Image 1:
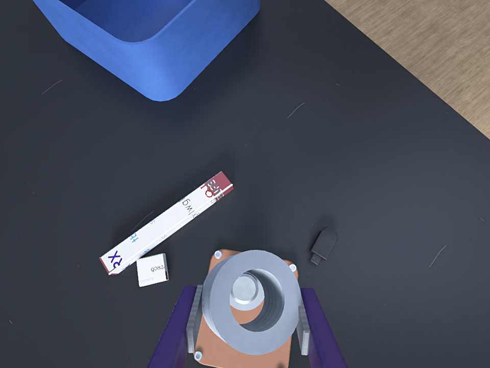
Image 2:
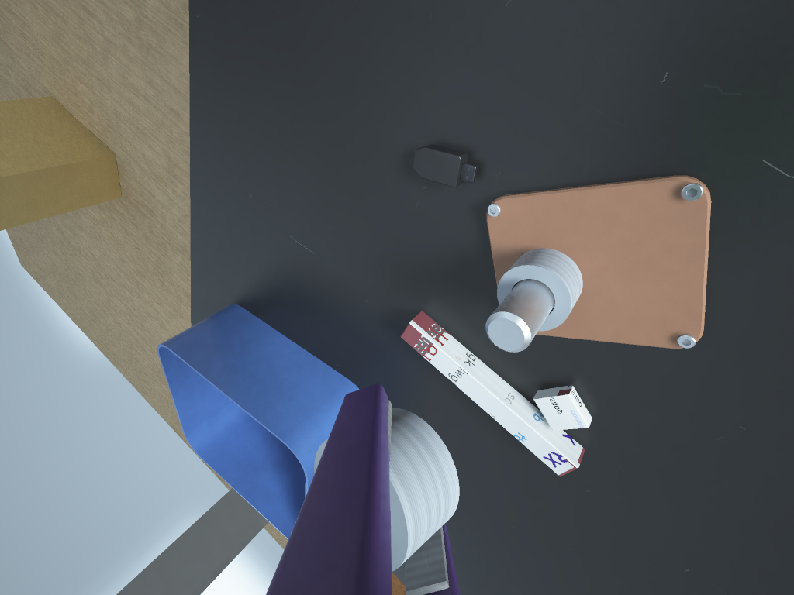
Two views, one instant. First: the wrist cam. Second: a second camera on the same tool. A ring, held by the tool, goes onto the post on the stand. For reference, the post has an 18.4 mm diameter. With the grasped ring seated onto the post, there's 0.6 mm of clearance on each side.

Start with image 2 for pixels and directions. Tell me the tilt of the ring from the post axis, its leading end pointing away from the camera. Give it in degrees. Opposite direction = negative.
+11
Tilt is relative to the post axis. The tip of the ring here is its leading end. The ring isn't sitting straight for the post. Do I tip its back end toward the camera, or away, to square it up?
Away
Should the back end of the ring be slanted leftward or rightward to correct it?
It should be slanted rightward.
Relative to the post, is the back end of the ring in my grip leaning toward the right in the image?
No
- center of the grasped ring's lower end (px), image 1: [241, 296]
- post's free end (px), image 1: [244, 288]
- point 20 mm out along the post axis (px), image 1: [243, 290]
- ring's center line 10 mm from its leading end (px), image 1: [249, 298]
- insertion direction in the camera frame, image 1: [0.01, 0.31, 0.95]
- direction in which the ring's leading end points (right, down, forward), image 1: [-0.29, 0.32, 0.90]
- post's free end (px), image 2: [505, 334]
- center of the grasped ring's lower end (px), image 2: [409, 465]
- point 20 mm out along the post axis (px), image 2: [484, 363]
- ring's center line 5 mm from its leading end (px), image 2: [397, 474]
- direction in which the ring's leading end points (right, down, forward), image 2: [0.67, -0.17, 0.72]
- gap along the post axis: 69 mm
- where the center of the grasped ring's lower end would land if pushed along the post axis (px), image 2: [505, 334]
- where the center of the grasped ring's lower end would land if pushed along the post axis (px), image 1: [244, 288]
